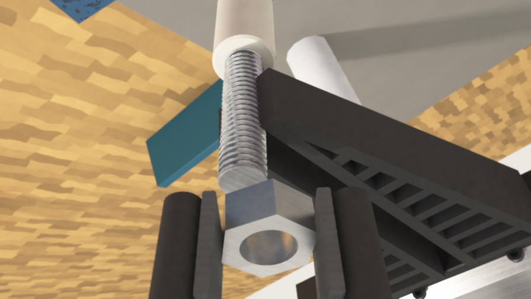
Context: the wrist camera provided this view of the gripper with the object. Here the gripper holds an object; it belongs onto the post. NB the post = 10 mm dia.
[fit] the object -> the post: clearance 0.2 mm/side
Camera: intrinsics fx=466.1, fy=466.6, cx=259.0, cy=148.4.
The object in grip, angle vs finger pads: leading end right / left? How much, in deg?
Left, 3°

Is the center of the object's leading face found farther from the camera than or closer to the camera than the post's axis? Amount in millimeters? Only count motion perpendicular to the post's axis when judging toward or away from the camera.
Farther, 2 mm

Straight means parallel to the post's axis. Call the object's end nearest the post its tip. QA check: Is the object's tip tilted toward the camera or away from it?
The tip is tilted 4° away from the camera.

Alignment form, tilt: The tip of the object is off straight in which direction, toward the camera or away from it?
The tip is off straight by 4° away from the camera.

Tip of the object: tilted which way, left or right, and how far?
3° to the left

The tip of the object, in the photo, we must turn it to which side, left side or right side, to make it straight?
right

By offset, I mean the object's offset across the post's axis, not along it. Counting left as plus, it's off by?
-4 mm

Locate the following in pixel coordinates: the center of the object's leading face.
(265, 211)

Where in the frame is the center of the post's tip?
(242, 183)

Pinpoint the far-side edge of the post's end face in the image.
(242, 198)

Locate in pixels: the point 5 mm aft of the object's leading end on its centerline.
(267, 232)

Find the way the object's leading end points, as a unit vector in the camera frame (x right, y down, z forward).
[-0.06, -0.67, 0.74]

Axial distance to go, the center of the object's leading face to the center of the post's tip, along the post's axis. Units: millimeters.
5 mm

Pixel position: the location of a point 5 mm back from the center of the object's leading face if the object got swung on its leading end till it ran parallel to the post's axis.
(266, 233)
